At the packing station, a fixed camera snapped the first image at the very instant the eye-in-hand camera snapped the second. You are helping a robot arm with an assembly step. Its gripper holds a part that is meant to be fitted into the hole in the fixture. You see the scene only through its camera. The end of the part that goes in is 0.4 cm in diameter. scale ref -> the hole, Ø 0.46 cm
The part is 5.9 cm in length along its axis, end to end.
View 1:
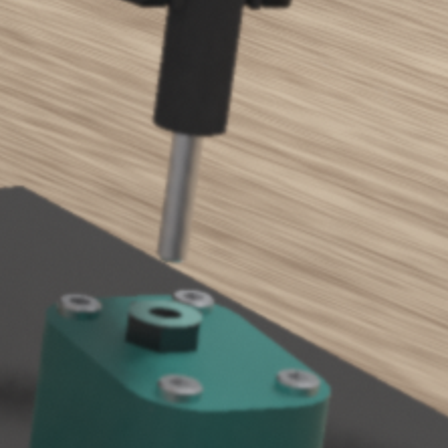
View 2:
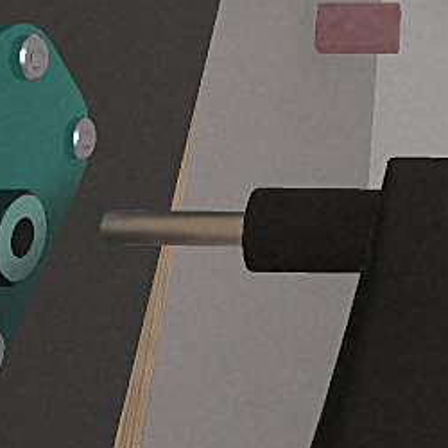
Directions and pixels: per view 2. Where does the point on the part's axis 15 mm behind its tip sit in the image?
[230, 228]

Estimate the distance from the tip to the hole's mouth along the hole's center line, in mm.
8.2

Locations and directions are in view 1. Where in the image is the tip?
[171, 259]

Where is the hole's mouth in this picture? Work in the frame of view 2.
[22, 237]

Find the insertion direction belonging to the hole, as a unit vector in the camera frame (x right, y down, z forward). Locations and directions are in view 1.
[-0.11, 0.95, 0.31]

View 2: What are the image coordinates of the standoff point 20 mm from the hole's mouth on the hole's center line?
[194, 239]

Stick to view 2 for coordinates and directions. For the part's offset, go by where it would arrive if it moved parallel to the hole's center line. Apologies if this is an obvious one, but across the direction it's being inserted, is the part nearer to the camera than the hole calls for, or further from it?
further

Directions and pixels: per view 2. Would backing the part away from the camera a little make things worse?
Yes

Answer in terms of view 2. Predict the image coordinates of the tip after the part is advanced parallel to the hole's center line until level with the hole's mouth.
[35, 226]

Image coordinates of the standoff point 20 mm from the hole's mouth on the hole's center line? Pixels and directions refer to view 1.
[184, 166]

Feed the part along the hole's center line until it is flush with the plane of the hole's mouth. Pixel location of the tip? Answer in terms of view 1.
[163, 319]

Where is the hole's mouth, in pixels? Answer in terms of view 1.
[165, 313]

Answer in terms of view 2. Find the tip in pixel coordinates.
[104, 227]

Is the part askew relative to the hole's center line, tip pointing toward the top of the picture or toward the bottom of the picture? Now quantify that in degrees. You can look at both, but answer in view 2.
0.1° up

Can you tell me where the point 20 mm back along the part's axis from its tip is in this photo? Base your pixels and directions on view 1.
[191, 110]

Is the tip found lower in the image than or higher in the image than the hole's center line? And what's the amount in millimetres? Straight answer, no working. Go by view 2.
1.3 mm higher

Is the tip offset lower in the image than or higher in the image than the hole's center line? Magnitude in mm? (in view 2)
1.3 mm higher
